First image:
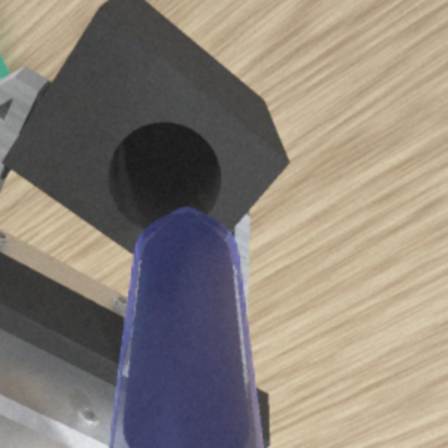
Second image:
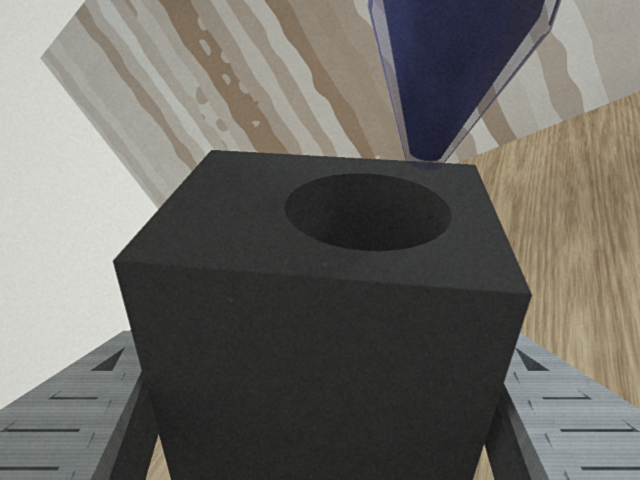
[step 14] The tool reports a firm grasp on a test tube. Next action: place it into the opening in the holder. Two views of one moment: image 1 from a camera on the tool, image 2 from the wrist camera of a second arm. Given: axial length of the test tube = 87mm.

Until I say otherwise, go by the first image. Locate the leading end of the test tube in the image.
(186, 217)
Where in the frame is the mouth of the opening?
(164, 180)
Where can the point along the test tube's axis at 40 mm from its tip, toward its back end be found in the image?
(186, 380)
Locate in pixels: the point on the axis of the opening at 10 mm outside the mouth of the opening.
(162, 200)
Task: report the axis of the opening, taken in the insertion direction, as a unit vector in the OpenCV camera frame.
[0.04, -0.52, 0.86]
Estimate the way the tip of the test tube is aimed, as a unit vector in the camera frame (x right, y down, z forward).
[0.02, -0.60, 0.80]
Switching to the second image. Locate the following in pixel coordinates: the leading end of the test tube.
(423, 161)
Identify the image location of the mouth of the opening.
(367, 206)
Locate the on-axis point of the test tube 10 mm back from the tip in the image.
(446, 59)
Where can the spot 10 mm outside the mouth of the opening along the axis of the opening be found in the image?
(373, 118)
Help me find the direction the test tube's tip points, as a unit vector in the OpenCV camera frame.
[-0.07, 0.81, 0.59]
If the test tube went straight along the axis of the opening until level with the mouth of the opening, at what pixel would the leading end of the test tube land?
(416, 214)
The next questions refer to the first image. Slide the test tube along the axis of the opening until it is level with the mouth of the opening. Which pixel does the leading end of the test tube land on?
(186, 204)
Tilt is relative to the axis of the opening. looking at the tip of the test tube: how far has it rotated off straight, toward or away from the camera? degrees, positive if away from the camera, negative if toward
-6°
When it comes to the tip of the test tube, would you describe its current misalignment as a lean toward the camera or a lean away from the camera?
Toward
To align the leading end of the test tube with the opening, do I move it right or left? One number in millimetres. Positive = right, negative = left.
-3.9
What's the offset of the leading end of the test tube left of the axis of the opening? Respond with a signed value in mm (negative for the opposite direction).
-3.9
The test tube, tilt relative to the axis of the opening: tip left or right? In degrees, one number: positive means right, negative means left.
-1
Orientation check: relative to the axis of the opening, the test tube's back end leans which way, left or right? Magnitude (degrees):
Right, 1°
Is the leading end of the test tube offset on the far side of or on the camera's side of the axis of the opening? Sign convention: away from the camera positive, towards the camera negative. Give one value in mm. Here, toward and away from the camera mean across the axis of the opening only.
3.8
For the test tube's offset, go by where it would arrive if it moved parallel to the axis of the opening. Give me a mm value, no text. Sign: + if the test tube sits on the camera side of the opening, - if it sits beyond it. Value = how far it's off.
-3.8
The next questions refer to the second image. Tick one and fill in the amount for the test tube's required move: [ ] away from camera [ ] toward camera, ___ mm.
Away from camera, 0.7 mm
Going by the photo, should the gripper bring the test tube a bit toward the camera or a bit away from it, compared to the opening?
A bit away from the camera, 0.7 mm.
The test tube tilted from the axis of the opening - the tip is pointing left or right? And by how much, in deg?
Left, 4°
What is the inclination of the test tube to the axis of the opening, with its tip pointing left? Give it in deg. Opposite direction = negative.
4
